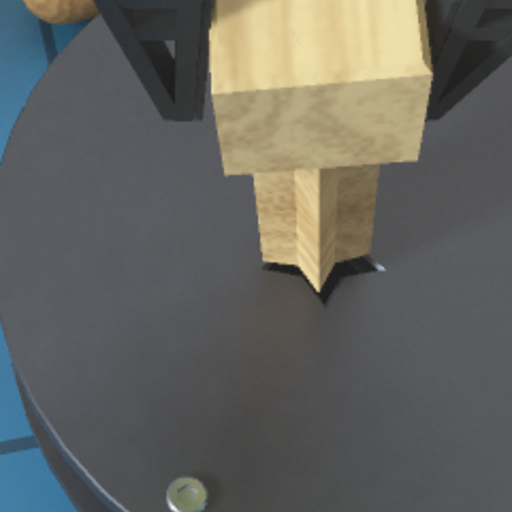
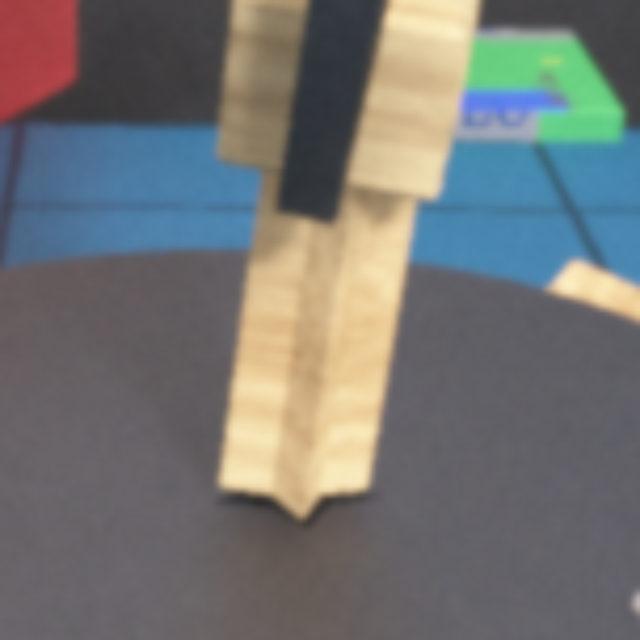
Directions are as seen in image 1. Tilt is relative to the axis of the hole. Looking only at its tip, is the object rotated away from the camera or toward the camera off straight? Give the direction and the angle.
Away from the camera, 9°

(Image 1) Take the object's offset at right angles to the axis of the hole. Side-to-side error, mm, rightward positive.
-1.5 mm

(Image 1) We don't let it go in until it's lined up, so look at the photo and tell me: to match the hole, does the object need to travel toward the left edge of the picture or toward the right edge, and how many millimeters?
Toward the right edge, 1.5 mm

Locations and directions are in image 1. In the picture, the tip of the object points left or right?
right
